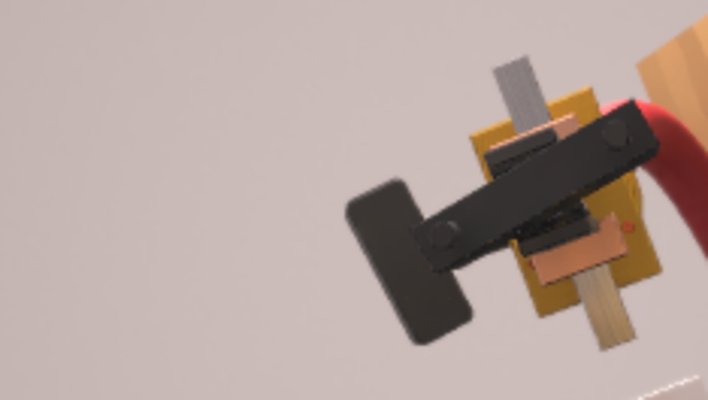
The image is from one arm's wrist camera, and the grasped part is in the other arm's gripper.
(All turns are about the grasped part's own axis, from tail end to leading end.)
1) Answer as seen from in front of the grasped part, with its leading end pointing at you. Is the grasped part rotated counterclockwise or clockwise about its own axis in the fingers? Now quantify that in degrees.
9 degrees counterclockwise
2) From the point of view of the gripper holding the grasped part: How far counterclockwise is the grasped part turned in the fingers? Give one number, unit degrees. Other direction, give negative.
-9
